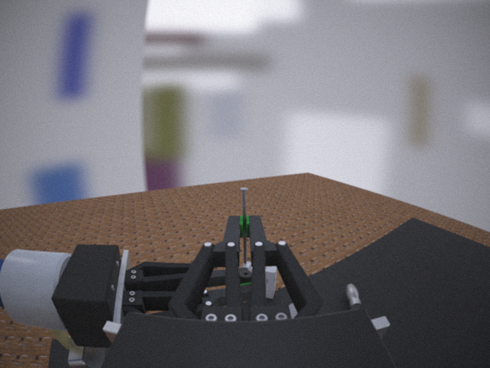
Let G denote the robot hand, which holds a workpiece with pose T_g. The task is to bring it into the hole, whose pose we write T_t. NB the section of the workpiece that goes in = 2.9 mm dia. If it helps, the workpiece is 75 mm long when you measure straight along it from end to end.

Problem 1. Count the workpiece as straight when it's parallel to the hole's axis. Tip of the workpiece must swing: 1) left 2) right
1
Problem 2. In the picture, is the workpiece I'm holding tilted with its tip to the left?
No
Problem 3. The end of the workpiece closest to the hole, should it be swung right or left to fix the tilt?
It should be swung left.
